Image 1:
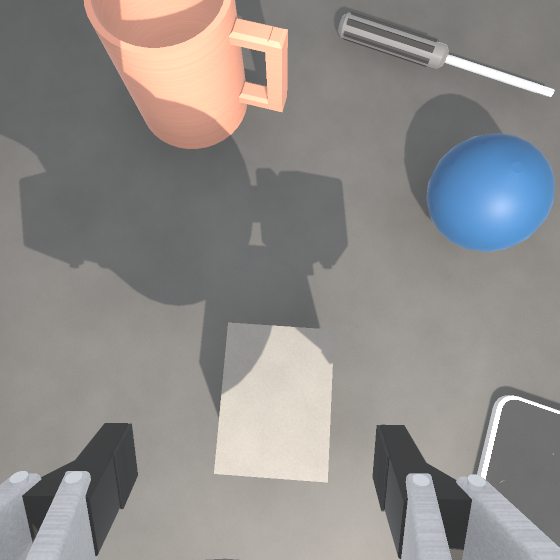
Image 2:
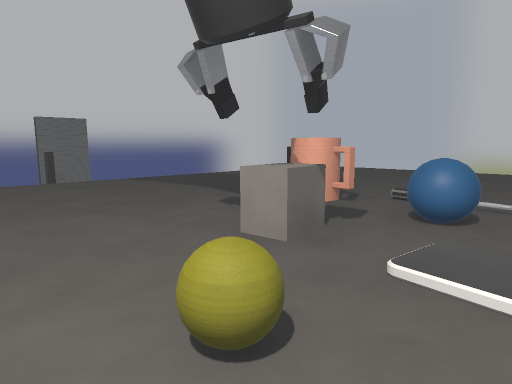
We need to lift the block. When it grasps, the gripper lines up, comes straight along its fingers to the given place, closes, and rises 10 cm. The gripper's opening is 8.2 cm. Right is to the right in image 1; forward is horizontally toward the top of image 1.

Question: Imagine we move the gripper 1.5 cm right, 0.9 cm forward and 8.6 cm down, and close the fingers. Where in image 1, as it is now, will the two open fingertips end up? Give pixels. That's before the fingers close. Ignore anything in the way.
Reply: (216, 404) and (369, 405)

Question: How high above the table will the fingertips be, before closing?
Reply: 2.3 cm

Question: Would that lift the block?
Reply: Yes.

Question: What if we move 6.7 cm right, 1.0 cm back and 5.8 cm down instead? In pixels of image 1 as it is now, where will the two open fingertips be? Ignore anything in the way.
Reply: (317, 450) and (494, 451)

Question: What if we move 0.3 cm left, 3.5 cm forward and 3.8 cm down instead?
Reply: (161, 351) and (346, 352)

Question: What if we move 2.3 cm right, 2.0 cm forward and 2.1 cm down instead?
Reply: (213, 388) and (419, 390)
